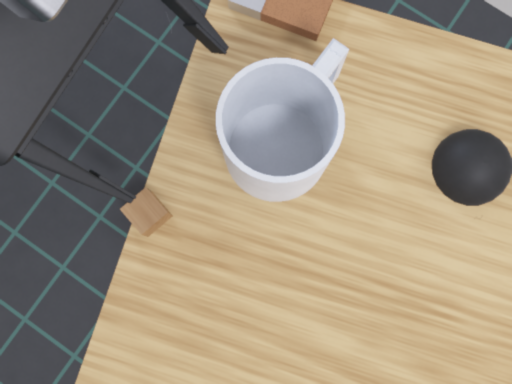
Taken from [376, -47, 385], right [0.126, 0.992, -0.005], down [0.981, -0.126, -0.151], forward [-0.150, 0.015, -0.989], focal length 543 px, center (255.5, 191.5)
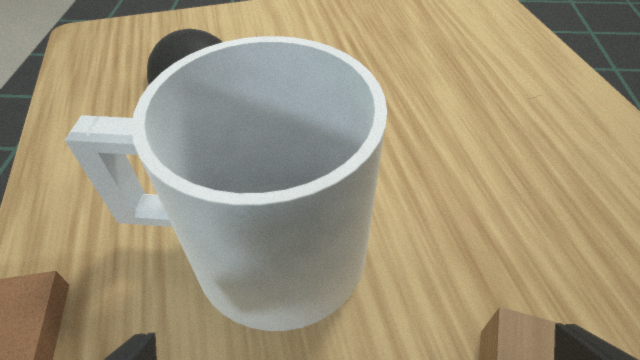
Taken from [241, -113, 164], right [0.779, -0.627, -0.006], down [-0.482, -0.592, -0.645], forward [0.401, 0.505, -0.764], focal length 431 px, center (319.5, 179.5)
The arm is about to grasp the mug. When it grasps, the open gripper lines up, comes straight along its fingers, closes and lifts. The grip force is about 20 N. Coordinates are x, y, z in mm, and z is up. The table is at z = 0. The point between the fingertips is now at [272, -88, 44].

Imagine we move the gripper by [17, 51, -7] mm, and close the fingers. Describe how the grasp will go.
It's held firmly, and lifts cleanly.

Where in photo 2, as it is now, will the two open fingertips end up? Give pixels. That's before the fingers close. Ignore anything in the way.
[144, 222] and [444, 216]

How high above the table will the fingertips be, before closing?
37 mm
